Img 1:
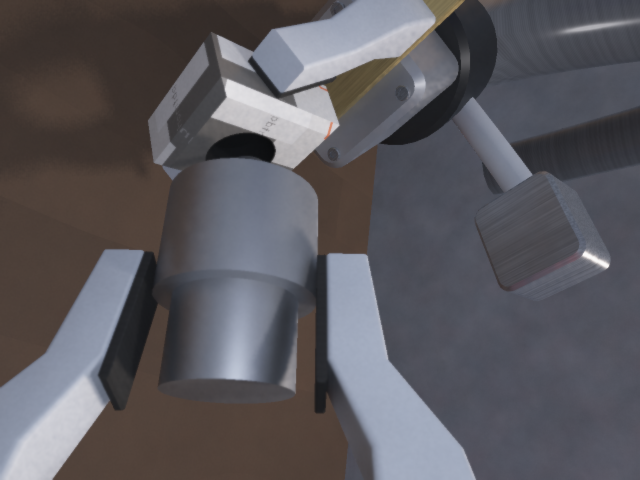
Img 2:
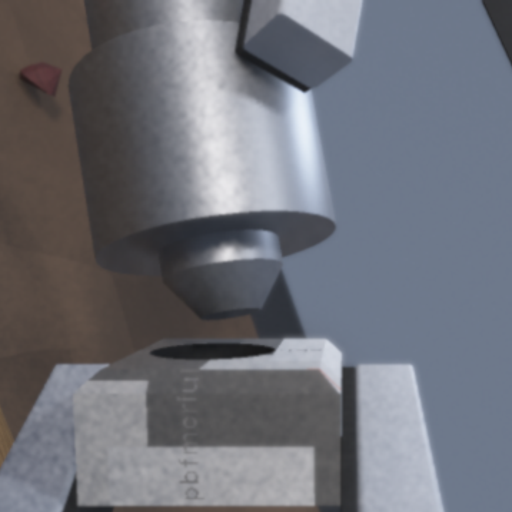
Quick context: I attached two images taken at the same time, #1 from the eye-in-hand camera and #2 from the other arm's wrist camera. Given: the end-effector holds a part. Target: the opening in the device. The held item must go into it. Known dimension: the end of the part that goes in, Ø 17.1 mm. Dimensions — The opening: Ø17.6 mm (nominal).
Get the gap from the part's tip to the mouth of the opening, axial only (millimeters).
5.1
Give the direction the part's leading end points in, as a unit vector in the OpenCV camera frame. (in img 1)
[0.01, -0.89, 0.45]
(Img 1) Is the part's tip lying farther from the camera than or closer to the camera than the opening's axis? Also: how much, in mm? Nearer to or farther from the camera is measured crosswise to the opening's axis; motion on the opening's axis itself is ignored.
2.3 mm closer
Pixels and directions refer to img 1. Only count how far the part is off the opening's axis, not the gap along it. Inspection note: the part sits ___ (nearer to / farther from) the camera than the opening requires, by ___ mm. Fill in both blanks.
Nearer to, 2.3 mm
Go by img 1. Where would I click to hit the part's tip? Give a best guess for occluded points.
(248, 166)
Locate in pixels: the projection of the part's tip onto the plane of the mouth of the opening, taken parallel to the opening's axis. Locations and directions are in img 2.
(231, 350)
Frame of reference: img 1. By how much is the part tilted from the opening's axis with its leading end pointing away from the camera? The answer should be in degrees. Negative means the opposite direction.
0
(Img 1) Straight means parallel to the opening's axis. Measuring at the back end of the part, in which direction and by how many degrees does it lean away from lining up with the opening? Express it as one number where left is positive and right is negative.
+15°
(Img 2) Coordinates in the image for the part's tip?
(230, 314)
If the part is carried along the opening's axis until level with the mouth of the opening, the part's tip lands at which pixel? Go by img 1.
(244, 149)
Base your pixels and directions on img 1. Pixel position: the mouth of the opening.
(241, 156)
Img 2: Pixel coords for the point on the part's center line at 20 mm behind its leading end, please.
(207, 178)
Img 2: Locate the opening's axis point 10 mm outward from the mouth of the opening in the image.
(211, 279)
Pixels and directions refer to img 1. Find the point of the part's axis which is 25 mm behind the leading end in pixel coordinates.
(239, 261)
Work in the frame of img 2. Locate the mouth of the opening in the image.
(213, 350)
